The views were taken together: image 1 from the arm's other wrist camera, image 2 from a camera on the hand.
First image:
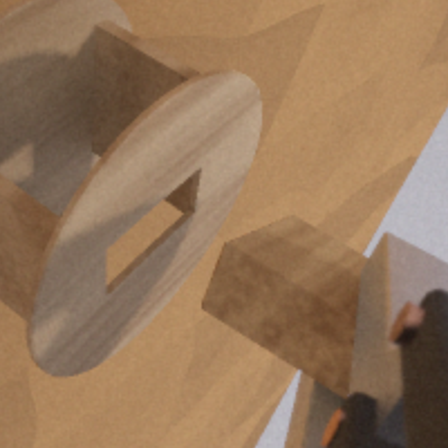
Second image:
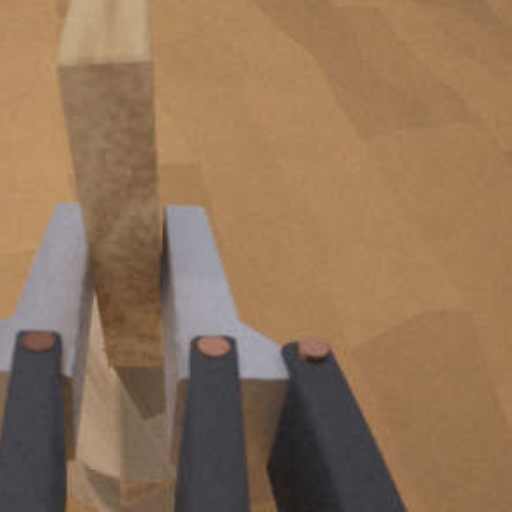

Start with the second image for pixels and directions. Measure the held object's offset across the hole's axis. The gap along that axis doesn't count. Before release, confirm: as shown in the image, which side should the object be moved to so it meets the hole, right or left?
Right
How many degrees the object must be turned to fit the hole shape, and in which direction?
28° counterclockwise
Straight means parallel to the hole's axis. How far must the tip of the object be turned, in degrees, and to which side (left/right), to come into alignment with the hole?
5 degrees, left
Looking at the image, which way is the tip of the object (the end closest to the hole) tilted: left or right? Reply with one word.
right
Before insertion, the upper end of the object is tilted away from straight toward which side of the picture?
Left
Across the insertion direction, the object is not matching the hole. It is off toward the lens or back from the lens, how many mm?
Back from the lens, 5 mm.
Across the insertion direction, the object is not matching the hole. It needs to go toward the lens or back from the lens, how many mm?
Toward the lens, 5 mm.
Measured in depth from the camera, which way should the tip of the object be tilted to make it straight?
Toward the camera
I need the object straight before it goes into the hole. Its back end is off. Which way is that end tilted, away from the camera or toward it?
Toward the camera.
